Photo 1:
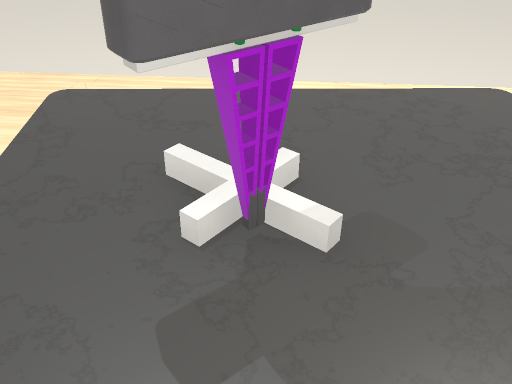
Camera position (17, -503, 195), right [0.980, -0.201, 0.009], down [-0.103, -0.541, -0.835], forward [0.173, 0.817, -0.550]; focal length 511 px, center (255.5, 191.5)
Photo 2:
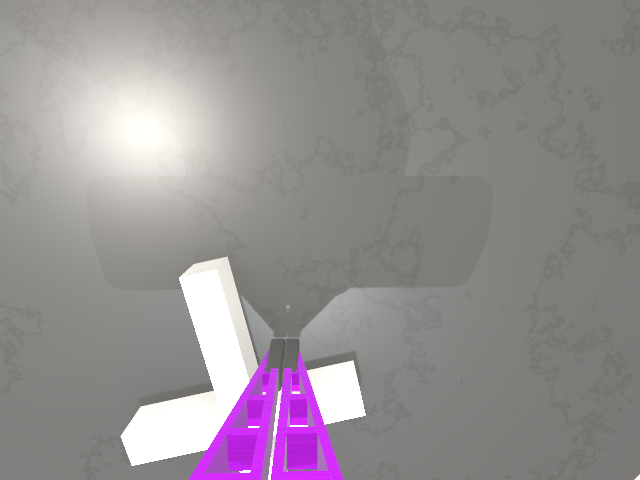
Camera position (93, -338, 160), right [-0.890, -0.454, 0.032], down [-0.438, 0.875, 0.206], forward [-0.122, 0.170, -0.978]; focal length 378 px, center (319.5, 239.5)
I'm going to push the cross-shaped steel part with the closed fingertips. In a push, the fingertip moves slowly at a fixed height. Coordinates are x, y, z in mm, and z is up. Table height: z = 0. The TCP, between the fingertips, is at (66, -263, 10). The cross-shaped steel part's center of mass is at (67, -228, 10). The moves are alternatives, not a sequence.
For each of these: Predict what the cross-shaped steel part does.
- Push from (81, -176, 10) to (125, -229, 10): It slides, and turns clockwise by about 40° (seen from above).
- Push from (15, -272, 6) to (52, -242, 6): It slides along with almost no turn.
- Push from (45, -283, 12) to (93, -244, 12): It slides, and turns counterclockwise by about 20° (seen from above).
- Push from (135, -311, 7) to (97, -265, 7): It slides along with almost no turn.
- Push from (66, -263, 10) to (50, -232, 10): It slides, and turns clockwise by about 15° (seen from above).
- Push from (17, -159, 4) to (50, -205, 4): It slides along with almost no turn.
